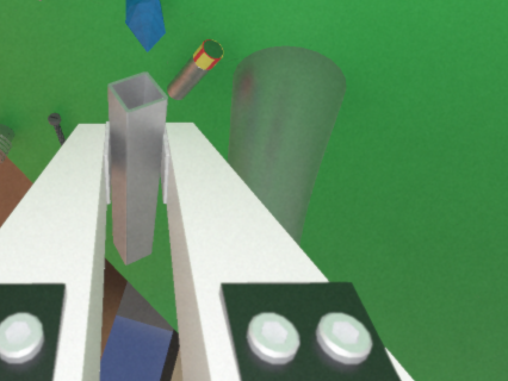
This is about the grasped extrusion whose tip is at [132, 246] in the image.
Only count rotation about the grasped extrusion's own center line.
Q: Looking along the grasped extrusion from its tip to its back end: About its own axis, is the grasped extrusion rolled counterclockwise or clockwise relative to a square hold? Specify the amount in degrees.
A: clockwise, 26°
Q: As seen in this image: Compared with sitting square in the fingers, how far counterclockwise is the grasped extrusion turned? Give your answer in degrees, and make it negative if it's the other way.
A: 26
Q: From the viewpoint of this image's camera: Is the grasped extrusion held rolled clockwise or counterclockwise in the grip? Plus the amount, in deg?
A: counterclockwise, 26°
